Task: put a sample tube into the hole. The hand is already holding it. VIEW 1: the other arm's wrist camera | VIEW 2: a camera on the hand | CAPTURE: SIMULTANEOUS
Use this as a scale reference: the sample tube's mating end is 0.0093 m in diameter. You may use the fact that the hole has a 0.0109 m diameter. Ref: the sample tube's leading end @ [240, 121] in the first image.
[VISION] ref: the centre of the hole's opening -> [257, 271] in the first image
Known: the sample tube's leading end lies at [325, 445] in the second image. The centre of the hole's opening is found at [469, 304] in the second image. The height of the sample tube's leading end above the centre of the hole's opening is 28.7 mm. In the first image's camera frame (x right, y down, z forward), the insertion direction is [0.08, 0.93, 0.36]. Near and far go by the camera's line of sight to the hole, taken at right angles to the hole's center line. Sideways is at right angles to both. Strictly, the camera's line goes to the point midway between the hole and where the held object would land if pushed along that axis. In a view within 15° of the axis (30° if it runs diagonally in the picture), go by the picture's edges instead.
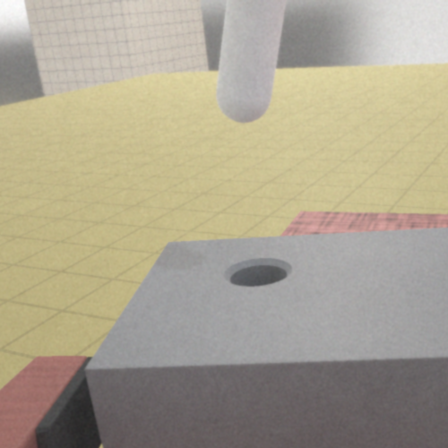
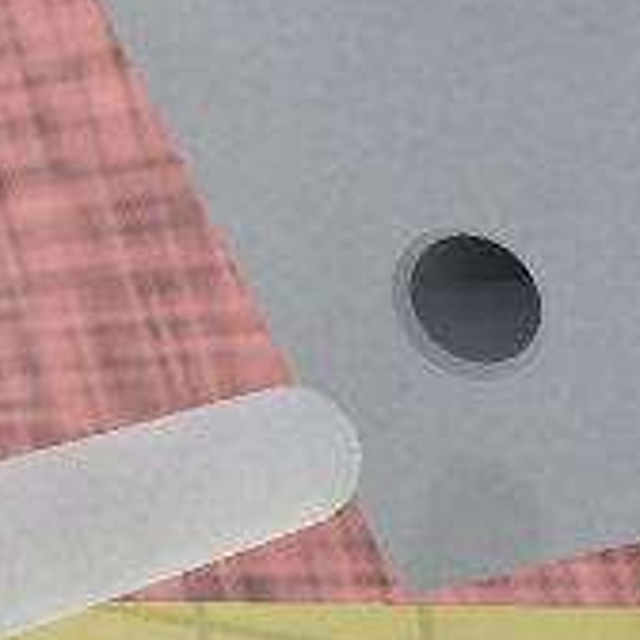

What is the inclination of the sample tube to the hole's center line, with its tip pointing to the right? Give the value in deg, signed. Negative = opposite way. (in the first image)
-13.6

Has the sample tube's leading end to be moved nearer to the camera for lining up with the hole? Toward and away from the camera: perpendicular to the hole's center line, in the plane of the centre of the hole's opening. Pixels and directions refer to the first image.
no

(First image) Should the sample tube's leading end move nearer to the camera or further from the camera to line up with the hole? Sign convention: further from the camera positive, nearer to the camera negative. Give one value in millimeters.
1

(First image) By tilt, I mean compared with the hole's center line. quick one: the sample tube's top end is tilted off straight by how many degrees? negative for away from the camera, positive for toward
+2.9°

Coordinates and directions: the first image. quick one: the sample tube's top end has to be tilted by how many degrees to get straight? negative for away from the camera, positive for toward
-2.9°

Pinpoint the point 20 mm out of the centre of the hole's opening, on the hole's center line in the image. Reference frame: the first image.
[247, 169]

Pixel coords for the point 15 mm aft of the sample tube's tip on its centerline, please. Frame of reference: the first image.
[252, 29]

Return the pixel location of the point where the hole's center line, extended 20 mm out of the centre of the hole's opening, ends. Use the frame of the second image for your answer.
[361, 400]

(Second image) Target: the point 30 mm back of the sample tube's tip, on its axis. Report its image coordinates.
[50, 532]

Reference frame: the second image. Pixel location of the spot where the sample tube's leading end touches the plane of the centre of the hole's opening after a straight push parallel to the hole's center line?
[485, 300]

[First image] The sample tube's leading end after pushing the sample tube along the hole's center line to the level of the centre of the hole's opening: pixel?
[256, 274]
